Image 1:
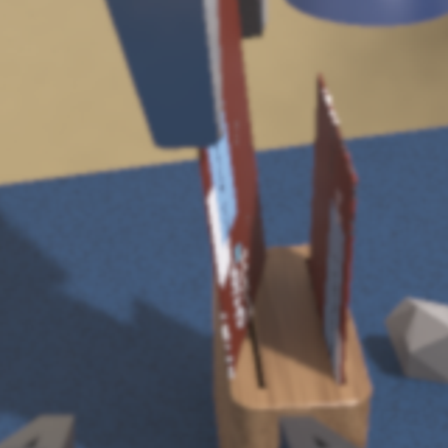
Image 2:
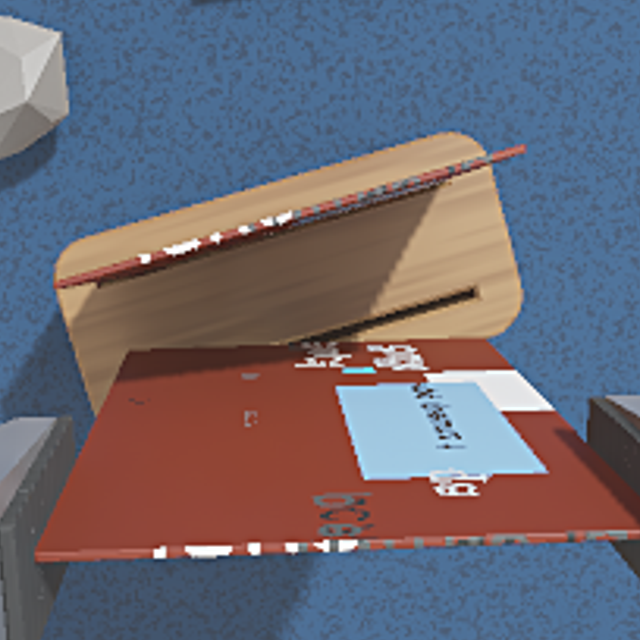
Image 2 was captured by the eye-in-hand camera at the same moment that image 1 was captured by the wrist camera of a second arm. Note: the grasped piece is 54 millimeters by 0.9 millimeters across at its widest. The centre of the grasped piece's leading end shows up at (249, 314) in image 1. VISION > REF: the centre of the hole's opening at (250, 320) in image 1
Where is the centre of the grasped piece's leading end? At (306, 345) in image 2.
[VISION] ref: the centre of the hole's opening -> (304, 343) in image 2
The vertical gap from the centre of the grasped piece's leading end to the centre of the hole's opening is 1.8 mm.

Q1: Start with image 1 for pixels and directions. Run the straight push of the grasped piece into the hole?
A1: No. Swing the grasped piece's rear end 7 degrees right and 2 degrees toward the camera, pivoting on its tip. Roll it 14 degrees counterclockwise, as seen from its rear end. Then push it straight in.
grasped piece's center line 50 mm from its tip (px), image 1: (225, 122)
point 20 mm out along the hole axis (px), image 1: (251, 249)
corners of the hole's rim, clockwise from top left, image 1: (238, 263), (244, 262), (265, 385), (258, 385)
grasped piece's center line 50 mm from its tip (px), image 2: (326, 433)
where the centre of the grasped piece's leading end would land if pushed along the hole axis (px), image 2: (305, 345)
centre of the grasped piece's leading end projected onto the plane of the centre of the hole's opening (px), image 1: (249, 320)

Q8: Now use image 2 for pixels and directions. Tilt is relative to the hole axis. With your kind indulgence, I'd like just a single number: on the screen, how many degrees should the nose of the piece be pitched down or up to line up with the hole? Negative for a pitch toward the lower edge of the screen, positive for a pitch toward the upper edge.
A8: -7°
